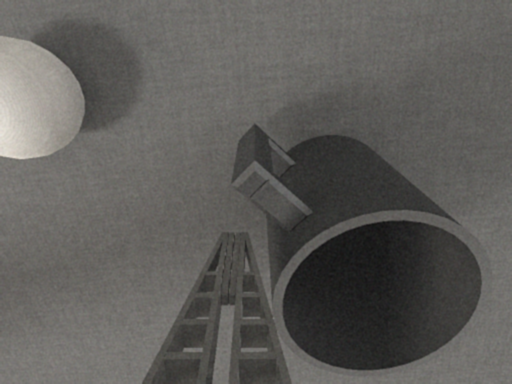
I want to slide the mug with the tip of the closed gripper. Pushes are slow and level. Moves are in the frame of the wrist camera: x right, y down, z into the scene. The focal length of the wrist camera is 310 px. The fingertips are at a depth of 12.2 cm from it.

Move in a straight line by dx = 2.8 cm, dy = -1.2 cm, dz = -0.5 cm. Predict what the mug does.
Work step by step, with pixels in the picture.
The push goes from [235, 237] to [309, 208].
In the picture, it goes mostly right.
The center of mass is at [334, 221]. Projected to the push's height, it's at [351, 258].
The push's line passes above the center of mass.
Pushing right, above the center of mass, turns it clockwise.
Answer: It slides, and turns clockwise by about 20° (seen from above).

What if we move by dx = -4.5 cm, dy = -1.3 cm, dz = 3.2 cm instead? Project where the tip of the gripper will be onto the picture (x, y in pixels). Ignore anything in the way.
[149, 202]

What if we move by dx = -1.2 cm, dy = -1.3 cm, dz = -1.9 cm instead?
[195, 208]

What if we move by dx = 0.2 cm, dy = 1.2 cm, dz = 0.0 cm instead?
[239, 268]

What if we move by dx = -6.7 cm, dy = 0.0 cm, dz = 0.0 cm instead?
[64, 237]

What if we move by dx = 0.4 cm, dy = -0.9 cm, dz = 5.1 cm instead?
[247, 208]

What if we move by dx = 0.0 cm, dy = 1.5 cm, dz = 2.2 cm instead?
[238, 263]

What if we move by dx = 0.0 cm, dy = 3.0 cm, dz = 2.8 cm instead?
[239, 290]

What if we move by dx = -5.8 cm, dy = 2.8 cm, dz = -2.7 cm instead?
[40, 342]
